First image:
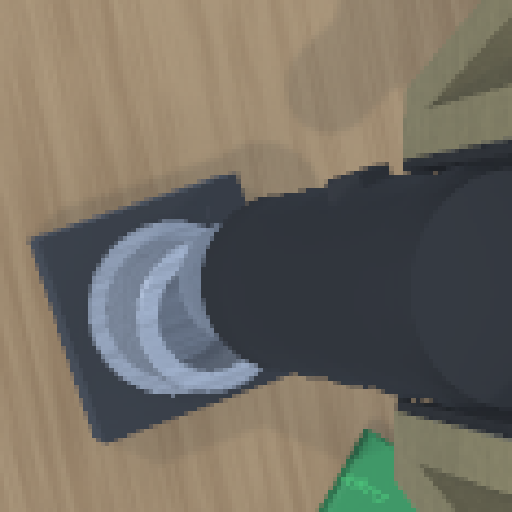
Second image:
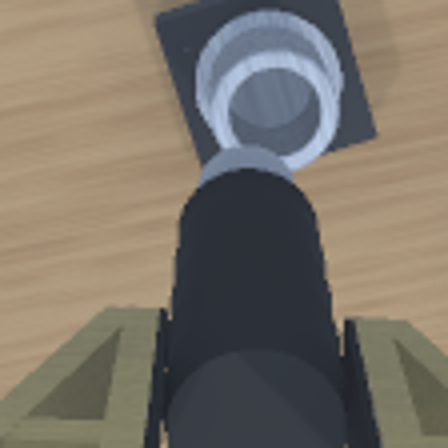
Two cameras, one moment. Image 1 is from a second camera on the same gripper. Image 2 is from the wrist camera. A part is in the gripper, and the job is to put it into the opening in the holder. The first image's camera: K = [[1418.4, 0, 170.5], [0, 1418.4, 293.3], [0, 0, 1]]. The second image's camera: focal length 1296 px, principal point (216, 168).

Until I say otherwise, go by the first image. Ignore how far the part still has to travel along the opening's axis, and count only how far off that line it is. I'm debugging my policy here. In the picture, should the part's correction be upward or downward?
Downward
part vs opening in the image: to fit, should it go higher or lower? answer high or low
low
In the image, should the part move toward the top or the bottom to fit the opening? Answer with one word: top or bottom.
bottom
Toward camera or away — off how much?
5 mm toward the camera.
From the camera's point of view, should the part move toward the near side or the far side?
Toward the far side.
